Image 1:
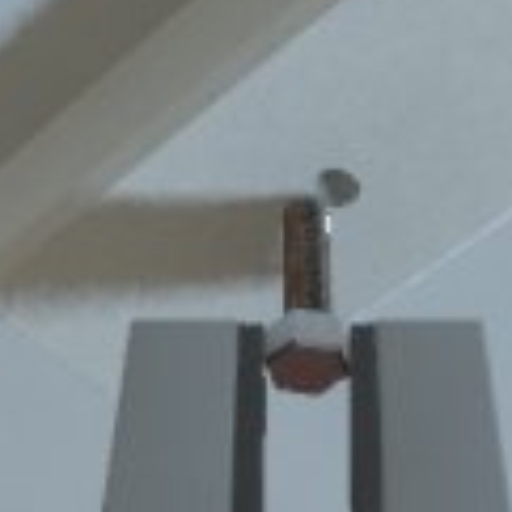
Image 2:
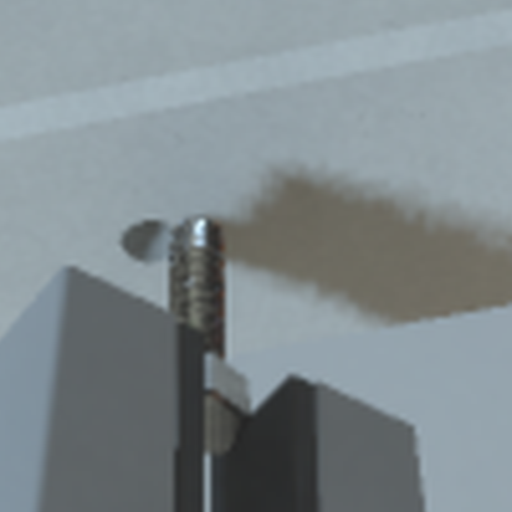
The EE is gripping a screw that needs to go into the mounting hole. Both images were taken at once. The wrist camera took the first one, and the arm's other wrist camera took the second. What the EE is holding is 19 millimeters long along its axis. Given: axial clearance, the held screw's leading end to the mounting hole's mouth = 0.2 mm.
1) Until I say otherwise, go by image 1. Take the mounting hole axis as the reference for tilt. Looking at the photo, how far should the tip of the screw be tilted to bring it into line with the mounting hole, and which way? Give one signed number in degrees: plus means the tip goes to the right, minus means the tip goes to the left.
3°
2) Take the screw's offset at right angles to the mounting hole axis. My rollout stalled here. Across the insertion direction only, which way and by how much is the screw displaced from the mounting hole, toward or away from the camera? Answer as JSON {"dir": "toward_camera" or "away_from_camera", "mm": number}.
{"dir": "away_from_camera", "mm": 3}
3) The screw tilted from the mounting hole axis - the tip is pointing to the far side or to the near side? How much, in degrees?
0 degrees
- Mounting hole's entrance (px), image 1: (334, 188)
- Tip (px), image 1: (307, 211)
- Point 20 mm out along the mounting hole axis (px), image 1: (324, 359)
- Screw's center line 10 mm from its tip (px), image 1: (307, 293)
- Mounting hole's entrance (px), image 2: (150, 241)
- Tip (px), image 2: (197, 234)
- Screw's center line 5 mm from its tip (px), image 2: (197, 283)
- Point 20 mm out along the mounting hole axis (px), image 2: (158, 455)
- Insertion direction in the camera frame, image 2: [-0.04, -0.73, 0.68]
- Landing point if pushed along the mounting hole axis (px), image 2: (197, 232)
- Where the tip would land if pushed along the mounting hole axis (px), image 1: (307, 209)
